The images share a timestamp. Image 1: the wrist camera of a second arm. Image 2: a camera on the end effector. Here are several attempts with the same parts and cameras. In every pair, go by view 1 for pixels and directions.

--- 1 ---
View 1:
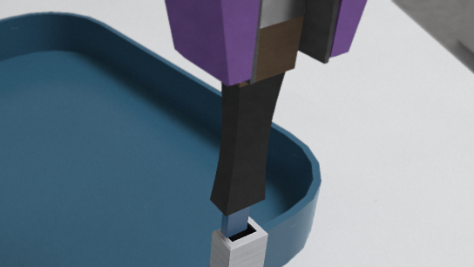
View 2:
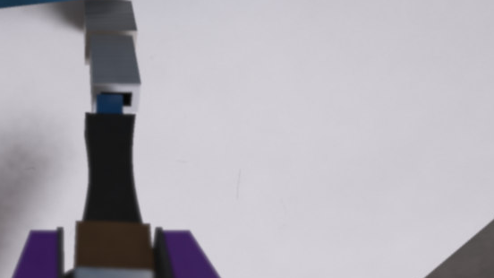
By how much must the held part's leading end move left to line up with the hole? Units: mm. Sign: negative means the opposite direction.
-1.4
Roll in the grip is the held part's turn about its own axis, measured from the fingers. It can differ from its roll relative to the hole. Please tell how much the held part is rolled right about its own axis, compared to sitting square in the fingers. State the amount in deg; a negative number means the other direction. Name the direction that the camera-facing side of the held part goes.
0
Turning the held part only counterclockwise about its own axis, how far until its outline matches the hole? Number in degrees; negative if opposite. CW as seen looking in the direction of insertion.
0
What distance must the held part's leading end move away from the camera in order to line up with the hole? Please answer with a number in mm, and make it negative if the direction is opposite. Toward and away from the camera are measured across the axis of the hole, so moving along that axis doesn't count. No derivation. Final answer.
0.6

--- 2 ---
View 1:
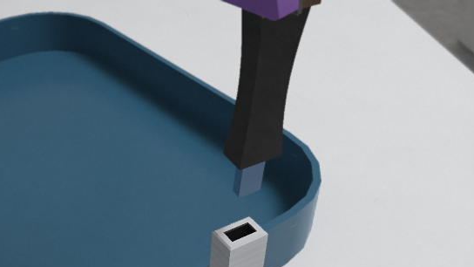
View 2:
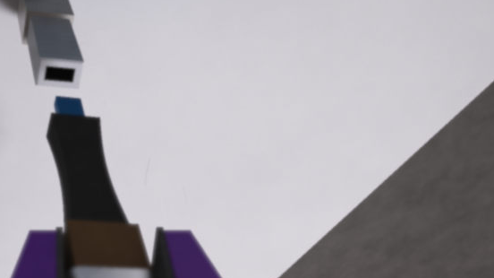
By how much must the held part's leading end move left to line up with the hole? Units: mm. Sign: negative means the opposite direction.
0.3
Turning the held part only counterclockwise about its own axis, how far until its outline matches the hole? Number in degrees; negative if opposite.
1
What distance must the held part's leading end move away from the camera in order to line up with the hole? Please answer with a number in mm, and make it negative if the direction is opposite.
0.1
